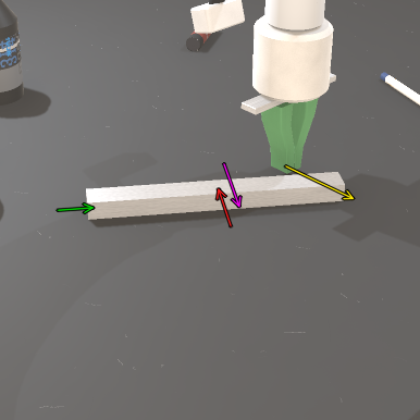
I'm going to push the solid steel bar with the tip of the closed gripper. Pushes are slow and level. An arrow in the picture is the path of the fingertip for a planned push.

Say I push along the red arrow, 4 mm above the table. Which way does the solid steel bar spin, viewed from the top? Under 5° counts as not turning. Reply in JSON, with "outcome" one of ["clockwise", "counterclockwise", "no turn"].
{"outcome": "counterclockwise"}
